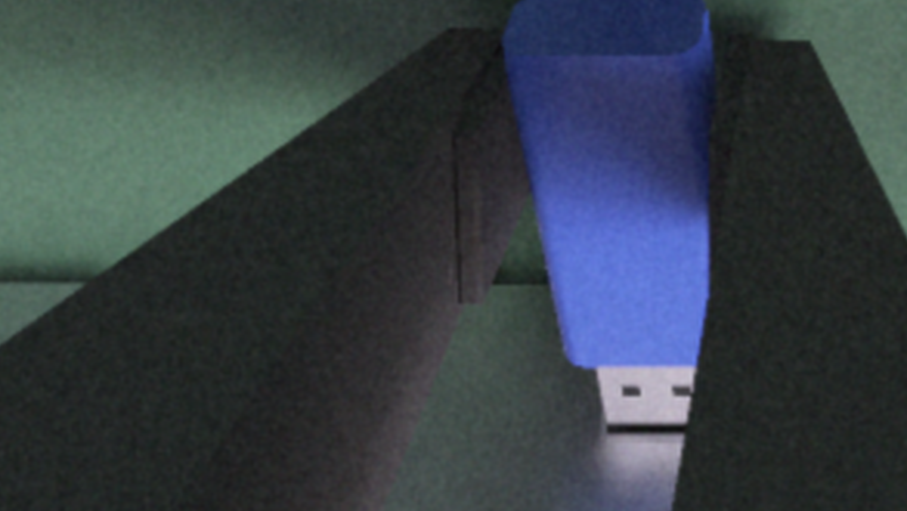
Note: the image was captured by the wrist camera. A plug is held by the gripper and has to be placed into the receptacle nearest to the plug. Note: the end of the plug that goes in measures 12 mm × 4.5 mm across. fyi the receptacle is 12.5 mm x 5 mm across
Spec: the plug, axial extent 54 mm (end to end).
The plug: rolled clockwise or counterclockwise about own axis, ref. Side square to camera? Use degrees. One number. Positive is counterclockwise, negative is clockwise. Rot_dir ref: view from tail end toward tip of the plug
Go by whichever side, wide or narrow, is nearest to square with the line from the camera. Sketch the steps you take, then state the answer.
Across its tip, its midline runs from (609, 403) to (719, 404)
Square to the camera, that would run from (608, 418) to (719, 389)
So it's rolled about 16° clockwise
Answer: -16
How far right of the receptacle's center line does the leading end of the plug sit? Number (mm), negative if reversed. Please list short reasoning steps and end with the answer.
Tip at (664, 404), receptacle at (665, 411)
Gap along the axis ≈ 1.9 mm
Pushed straight in, it lands at (665, 412)
Its miss has a component of 0.2 px left
Scale that way ≈ 9.38 px/mm
Offset = 0.2 / 9.38 = 0.0 mm
Answer: 0.0
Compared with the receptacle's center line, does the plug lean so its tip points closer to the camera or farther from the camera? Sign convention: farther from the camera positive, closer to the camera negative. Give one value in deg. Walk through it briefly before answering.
If it were straight, the plug would be seen about 23° from end-on
It's seen about 34° from end-on
Its tail end leans 34 - 23 = 11° farther from the camera, so its tip points closer to the camera
Answer: -11
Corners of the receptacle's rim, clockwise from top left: (611, 387), (723, 387), (721, 435), (605, 435)
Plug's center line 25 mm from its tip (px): (640, 246)
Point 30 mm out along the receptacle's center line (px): (646, 270)
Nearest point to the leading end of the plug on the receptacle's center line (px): (664, 403)
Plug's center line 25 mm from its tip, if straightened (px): (648, 287)
